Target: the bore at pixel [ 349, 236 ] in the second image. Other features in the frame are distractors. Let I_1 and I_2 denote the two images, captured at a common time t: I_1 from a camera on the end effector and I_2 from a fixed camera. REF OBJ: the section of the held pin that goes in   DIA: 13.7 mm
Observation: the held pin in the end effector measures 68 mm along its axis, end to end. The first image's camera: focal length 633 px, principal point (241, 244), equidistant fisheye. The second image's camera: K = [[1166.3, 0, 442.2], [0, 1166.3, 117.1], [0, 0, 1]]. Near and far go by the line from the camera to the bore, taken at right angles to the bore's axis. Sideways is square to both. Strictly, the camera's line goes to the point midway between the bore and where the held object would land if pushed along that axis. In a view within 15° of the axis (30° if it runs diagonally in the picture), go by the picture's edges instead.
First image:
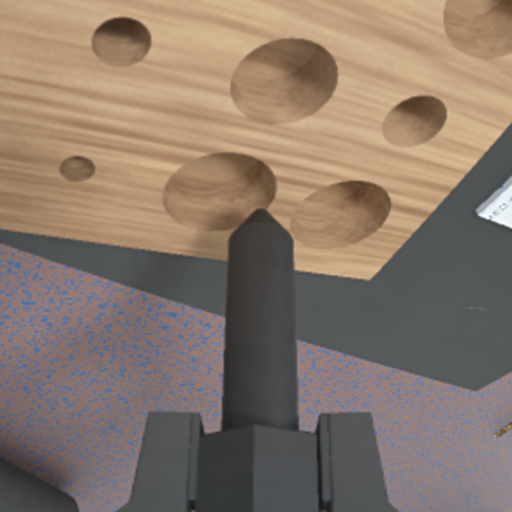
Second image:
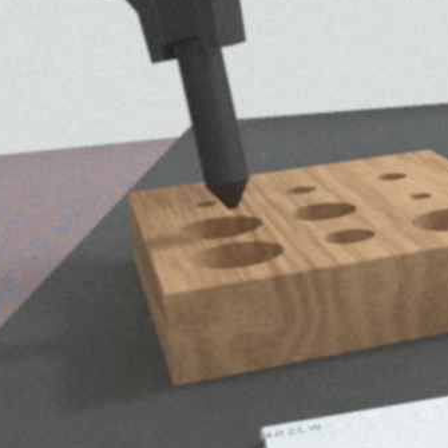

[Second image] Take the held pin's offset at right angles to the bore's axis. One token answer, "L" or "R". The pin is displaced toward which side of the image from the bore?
L

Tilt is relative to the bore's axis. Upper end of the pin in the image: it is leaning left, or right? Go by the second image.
left

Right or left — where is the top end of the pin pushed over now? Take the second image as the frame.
It is pushed over to the left.

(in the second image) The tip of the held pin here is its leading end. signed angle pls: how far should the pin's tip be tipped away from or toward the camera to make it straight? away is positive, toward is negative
+7.9°

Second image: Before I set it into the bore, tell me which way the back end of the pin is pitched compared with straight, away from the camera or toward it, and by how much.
Away from the camera by 7.9°

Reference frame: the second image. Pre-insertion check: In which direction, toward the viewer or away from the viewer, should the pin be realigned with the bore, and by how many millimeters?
Toward the viewer, 20 mm
